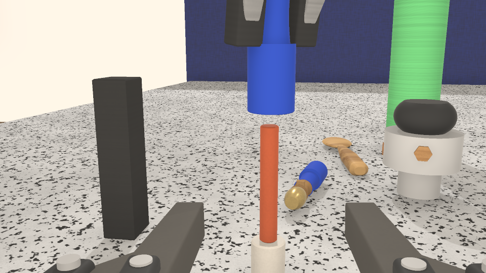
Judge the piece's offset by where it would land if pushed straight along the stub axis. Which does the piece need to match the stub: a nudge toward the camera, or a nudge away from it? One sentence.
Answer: It needs a nudge away from the camera.
